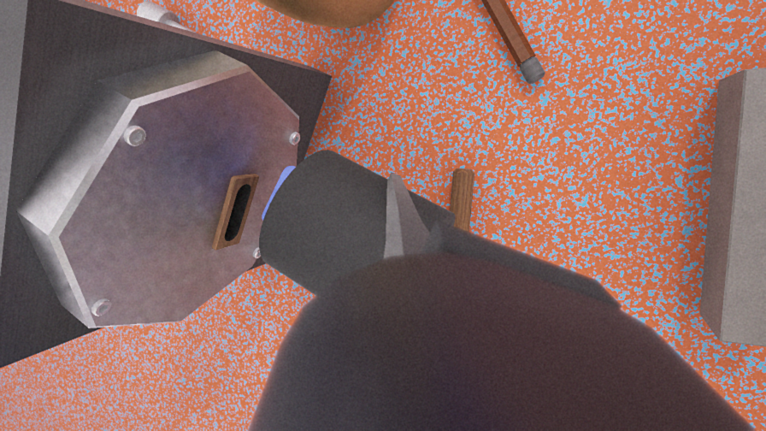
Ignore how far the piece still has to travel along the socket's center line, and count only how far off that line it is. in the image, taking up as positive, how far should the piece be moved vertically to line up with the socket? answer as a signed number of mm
-16 mm
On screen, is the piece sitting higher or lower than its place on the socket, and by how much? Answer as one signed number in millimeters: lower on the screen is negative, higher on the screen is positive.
+16 mm
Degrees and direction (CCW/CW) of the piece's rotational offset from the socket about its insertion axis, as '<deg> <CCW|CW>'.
14 CW
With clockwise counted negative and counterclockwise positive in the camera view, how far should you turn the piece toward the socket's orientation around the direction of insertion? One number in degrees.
+14°
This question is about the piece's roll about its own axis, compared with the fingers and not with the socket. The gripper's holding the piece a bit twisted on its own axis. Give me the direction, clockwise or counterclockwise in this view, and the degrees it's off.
Clockwise, 14°
